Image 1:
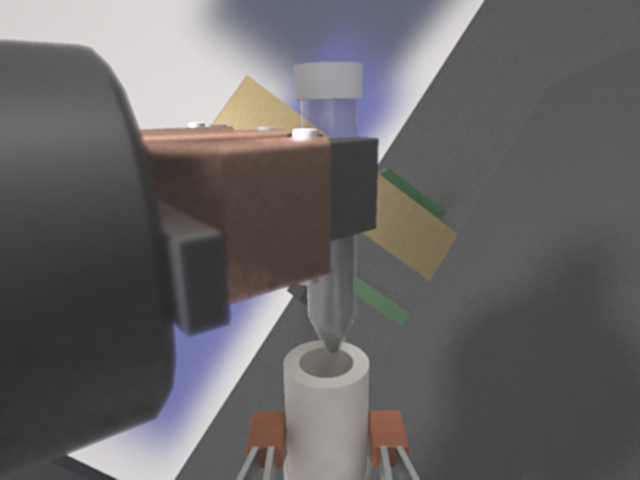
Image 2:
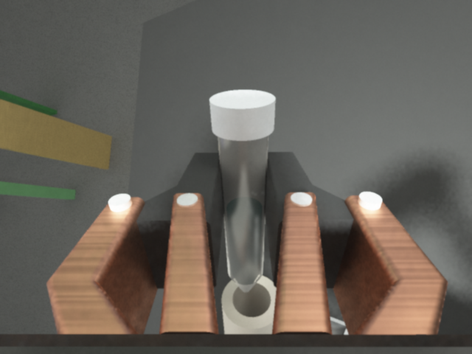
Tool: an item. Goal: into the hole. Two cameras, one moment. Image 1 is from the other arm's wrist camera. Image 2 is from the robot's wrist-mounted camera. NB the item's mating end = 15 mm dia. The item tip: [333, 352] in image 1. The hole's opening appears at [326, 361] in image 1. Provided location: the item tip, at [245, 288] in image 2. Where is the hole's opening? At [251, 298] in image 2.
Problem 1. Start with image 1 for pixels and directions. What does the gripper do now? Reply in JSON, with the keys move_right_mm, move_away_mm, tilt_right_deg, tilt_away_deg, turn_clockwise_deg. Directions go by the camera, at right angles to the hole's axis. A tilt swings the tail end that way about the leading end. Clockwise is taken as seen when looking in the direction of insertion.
{"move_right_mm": -2.2, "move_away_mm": -4.8, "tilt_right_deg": 1, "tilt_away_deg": 0, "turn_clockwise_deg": 0}
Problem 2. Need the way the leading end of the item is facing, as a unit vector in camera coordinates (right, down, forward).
[0.02, 0.96, 0.29]
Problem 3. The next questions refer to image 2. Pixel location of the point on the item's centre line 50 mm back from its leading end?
[244, 201]
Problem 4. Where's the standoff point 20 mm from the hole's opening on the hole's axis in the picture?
[251, 268]
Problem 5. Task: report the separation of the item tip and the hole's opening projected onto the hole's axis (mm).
0.4 mm
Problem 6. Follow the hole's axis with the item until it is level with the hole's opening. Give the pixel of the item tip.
[245, 289]
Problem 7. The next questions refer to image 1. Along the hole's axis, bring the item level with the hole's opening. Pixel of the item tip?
[333, 353]
